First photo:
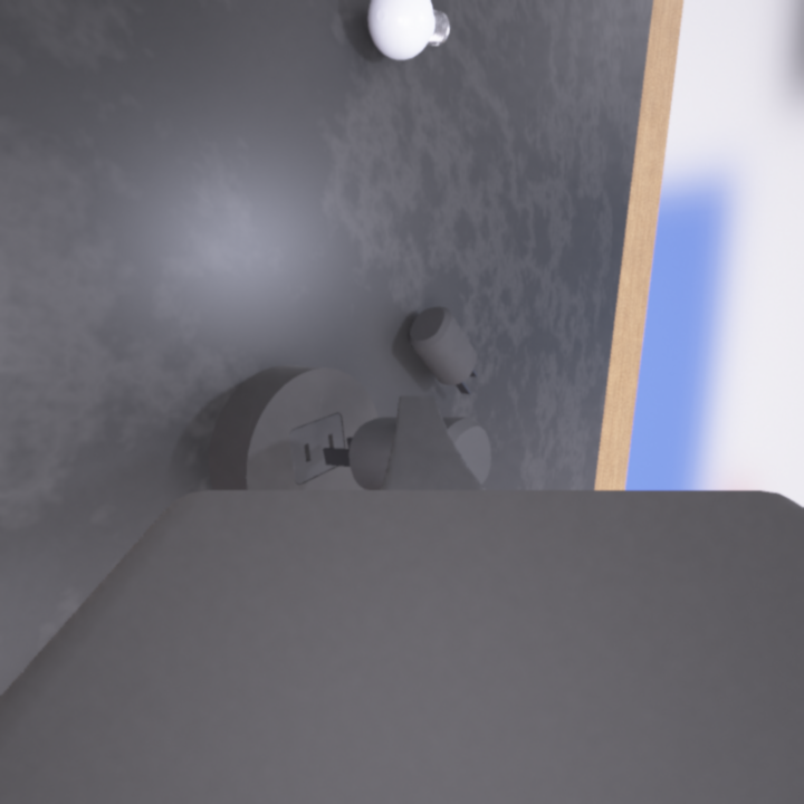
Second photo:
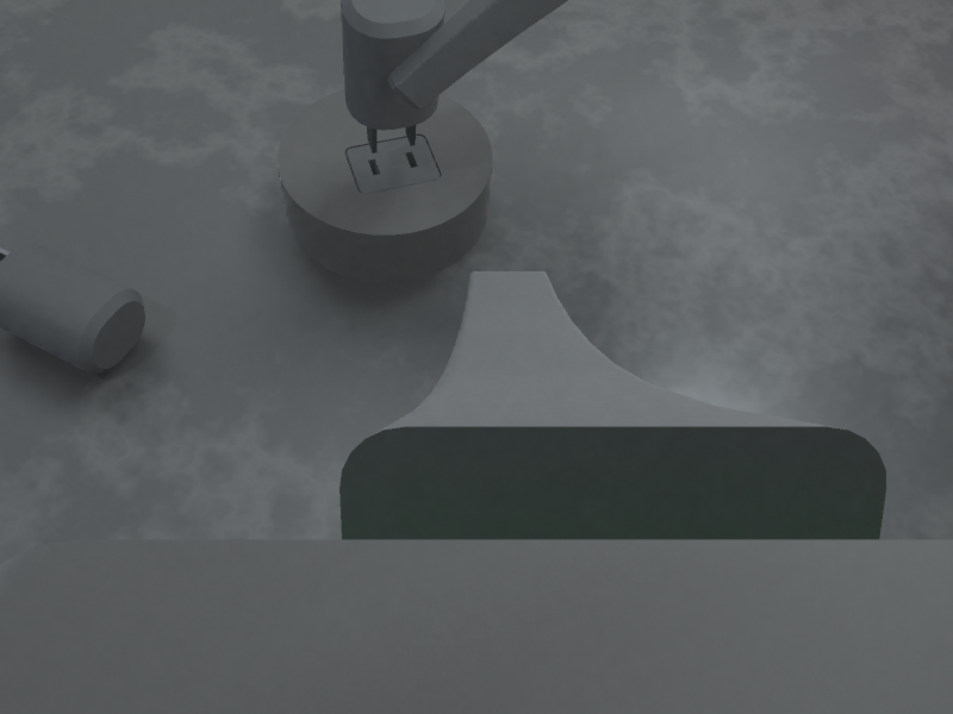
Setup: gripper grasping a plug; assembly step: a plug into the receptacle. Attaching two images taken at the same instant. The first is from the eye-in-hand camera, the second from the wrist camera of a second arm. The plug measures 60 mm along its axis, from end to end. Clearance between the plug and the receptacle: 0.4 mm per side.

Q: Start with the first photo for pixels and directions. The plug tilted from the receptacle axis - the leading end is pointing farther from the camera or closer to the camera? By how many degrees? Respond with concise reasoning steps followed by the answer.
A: If it were straight, the plug would be seen about 46° from end-on
It's seen about 43° from end-on
Its rear end leans 46 - 43 = 3° closer to the camera, so its leading end points farther from the camera
=> 3° farther
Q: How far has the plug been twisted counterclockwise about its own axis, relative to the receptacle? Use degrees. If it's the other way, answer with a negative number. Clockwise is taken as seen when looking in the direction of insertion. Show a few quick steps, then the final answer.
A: Across its leading end, its midline runs from [335, 442] to [338, 458]
Matched to the receptacle, that would run from [335, 442] to [338, 458]
So it's rolled about 0°
=> 0
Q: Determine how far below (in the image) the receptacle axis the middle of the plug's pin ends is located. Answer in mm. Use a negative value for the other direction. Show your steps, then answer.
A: Leading end at [337, 450], receptacle at [319, 447]
Gap along the axis ≈ 9.4 mm
Pushed straight in, it lands at [320, 446]
Its miss has a component of 0.7 px up in the image
Scale that way ≈ 2.55 px/mm
Offset = 0.7 / 2.55 = 0.3 mm
=> -0.3
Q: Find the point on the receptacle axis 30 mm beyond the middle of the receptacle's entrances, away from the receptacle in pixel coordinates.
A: [377, 460]
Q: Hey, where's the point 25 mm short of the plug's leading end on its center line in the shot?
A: [386, 453]
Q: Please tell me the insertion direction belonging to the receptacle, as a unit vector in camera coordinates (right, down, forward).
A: [-0.79, -0.10, 0.60]
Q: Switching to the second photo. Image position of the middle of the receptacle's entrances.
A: [392, 163]
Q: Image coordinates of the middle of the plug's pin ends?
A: [391, 142]
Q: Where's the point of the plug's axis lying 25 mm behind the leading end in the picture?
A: [392, 88]
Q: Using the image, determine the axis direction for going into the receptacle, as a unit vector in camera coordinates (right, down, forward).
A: [-0.04, 0.57, 0.82]
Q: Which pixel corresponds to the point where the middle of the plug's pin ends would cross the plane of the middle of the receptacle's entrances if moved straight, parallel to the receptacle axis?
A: [391, 163]
